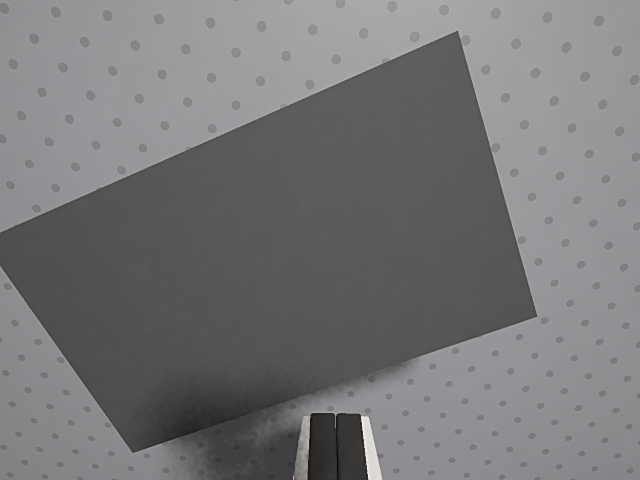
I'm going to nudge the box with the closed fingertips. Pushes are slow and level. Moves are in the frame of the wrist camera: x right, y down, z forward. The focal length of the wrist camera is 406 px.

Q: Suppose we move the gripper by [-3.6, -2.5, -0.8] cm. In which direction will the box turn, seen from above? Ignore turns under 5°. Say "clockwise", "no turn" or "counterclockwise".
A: clockwise
